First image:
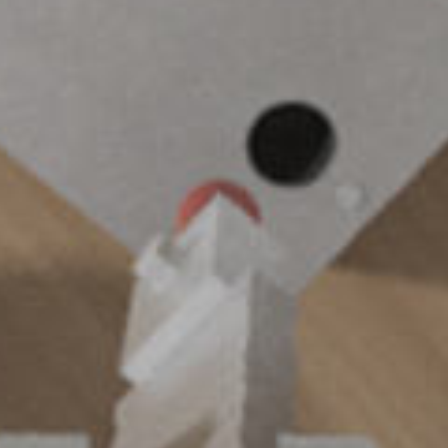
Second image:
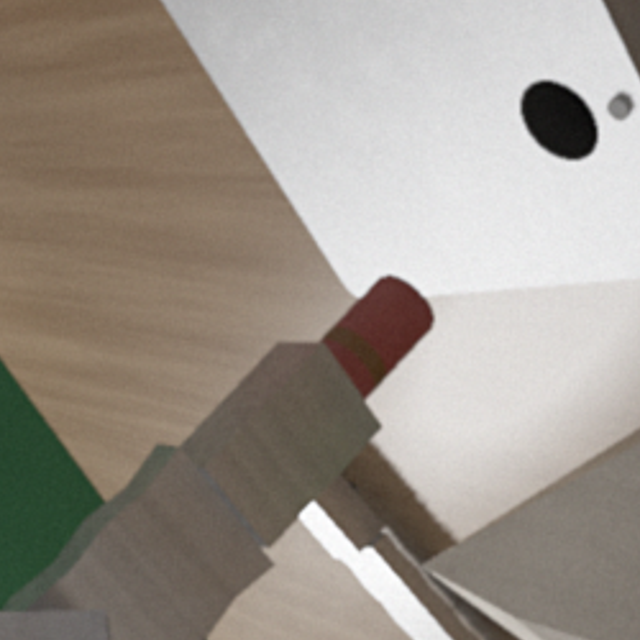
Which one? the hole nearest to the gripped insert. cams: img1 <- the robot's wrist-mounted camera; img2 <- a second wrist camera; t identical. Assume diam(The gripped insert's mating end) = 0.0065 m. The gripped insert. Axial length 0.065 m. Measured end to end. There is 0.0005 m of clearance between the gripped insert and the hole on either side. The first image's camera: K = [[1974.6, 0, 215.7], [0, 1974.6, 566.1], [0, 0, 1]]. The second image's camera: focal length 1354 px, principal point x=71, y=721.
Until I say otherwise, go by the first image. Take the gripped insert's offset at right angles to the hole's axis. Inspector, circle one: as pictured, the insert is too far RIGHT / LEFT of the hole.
Left
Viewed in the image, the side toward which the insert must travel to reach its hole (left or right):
Right
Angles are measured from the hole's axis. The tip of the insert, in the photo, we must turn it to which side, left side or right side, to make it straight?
left
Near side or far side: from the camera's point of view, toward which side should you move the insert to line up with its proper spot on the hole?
Far side
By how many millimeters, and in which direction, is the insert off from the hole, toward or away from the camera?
1.1 mm toward the camera
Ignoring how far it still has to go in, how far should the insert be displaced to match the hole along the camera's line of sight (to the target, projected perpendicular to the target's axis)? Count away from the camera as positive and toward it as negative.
+1.1 mm
